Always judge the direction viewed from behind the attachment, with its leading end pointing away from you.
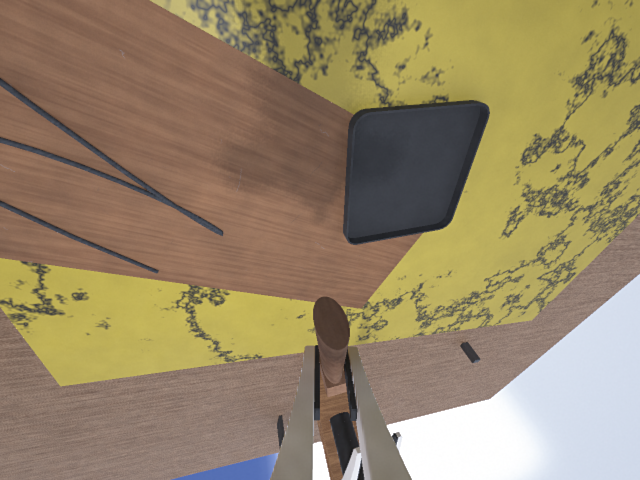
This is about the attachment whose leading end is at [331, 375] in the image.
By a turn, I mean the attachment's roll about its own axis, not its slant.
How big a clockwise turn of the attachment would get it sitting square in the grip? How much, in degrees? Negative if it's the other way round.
15
